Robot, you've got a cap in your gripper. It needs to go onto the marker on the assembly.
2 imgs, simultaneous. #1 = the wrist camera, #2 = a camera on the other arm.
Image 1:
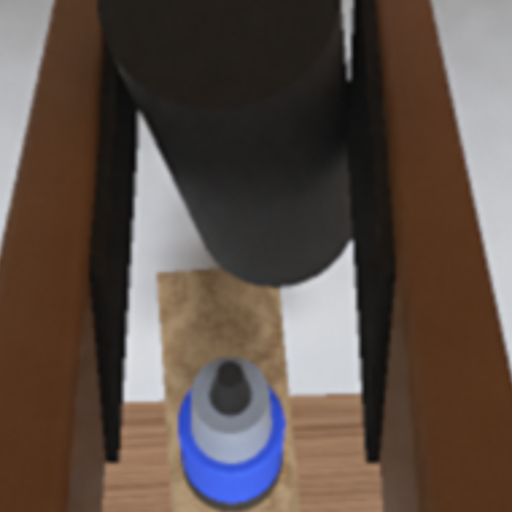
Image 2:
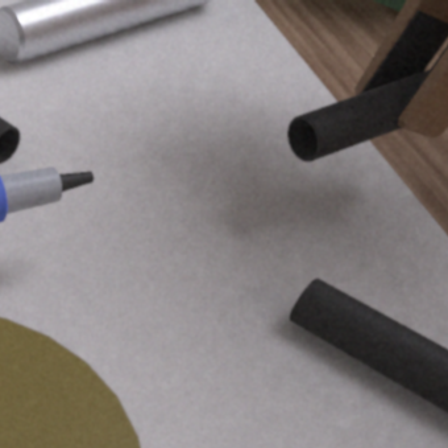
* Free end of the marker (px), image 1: (230, 374)
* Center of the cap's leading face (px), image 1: (276, 207)
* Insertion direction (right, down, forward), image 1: [0.00, 0.39, 0.92]
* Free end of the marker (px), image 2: (91, 176)
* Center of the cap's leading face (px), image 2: (302, 139)
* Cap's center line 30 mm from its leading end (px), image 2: (386, 109)
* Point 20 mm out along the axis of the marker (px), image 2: (156, 163)
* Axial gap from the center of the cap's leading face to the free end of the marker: 65 mm
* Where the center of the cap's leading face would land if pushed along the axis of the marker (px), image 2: (98, 181)
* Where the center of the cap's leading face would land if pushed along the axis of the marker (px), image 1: (266, 383)
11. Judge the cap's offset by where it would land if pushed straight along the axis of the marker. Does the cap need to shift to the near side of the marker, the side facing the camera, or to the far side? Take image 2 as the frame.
far
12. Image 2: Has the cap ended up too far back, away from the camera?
No
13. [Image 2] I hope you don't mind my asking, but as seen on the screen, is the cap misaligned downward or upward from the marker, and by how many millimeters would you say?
Downward, 2 mm
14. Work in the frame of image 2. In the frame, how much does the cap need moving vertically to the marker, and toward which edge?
2 mm, toward the top edge
